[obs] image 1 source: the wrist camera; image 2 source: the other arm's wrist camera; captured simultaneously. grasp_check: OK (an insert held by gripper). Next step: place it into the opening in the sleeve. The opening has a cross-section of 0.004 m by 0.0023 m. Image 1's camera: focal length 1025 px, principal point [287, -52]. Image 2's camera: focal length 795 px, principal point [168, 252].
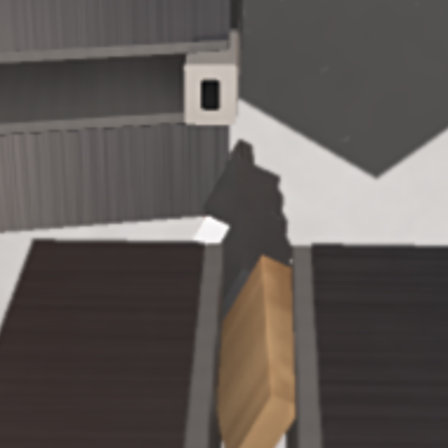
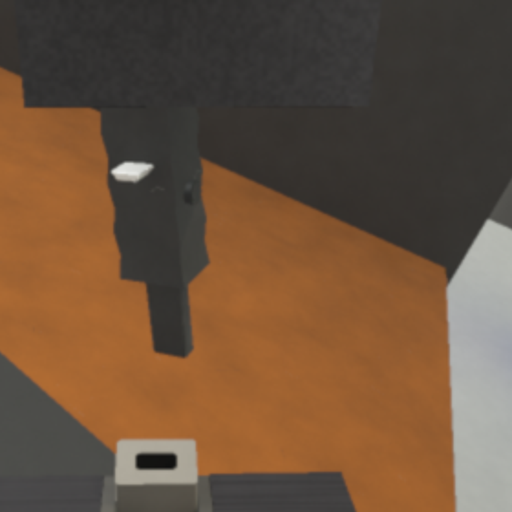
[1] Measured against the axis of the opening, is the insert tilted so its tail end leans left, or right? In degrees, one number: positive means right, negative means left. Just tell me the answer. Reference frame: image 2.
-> -5.1
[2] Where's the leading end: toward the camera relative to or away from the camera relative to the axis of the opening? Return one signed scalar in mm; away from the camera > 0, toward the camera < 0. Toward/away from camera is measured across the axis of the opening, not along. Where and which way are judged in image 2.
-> 3.5
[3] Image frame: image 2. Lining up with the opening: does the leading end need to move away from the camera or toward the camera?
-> Toward
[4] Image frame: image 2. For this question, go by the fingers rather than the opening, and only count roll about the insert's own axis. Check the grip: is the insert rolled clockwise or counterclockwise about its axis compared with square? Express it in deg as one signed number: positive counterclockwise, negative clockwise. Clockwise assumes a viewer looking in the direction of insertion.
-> -27.2
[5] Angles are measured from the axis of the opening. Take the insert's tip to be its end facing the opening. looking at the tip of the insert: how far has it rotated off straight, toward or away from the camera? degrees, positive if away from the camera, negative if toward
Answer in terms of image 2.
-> -3.9°
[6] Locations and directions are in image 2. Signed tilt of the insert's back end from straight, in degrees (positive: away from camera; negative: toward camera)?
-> +3.9°
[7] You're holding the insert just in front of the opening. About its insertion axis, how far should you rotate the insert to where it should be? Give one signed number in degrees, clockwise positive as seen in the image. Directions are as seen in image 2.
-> -27.4°
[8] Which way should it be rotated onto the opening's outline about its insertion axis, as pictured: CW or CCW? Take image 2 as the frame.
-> CCW
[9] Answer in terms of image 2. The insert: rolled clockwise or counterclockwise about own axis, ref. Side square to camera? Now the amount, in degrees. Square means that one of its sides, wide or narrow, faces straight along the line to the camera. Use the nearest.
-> 29.8 deg clockwise
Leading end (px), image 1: [238, 154]
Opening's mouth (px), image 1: [210, 95]
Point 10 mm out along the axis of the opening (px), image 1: [205, 139]
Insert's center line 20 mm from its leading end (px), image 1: [247, 257]
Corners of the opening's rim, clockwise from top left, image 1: [200, 78], [220, 79], [220, 110], [200, 110]
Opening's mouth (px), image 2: [156, 461]
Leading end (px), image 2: [173, 350]
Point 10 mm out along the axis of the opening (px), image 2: [155, 375]
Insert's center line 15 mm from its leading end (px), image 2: [157, 197]
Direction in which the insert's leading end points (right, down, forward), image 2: [0.09, 0.91, 0.41]
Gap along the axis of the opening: 10.1 mm
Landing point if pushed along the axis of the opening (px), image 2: [173, 435]
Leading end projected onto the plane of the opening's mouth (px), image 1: [241, 108]
